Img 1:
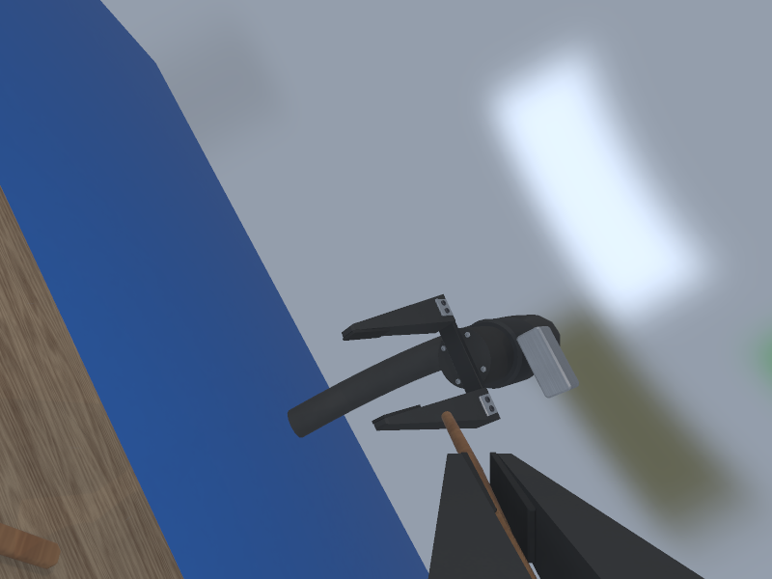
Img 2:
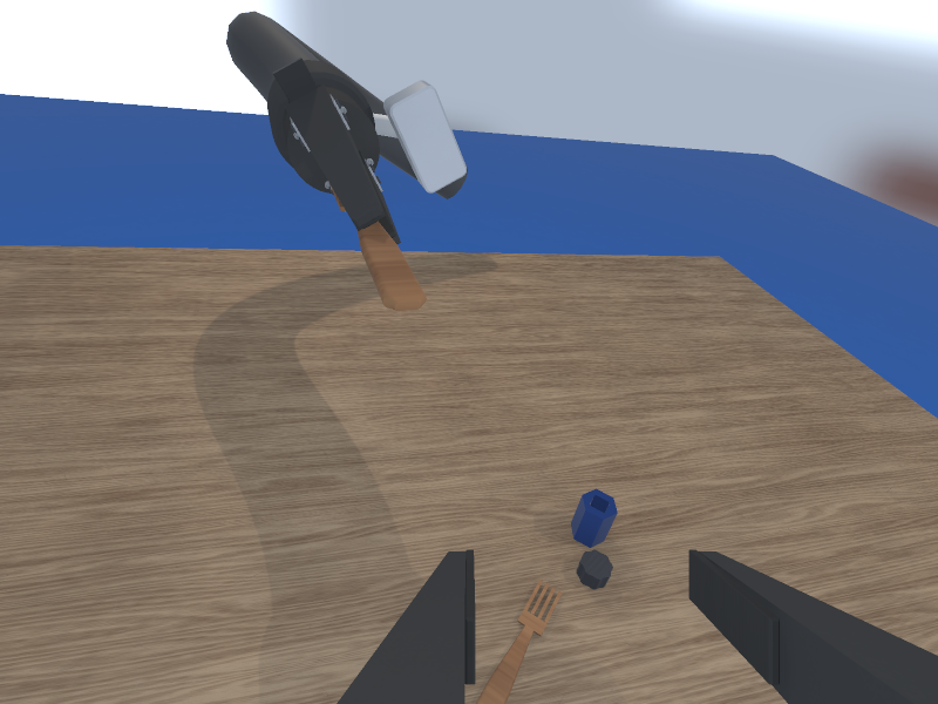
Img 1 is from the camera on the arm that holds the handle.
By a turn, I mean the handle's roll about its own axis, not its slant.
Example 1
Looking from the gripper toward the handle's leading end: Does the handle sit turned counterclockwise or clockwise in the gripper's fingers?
counterclockwise
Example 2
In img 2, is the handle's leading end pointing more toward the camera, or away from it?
toward
